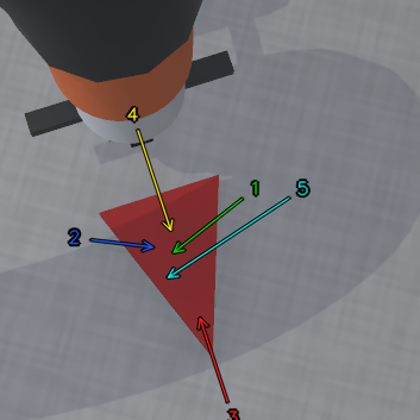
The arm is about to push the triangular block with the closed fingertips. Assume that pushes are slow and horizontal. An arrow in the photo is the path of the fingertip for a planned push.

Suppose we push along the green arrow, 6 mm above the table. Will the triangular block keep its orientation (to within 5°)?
No.
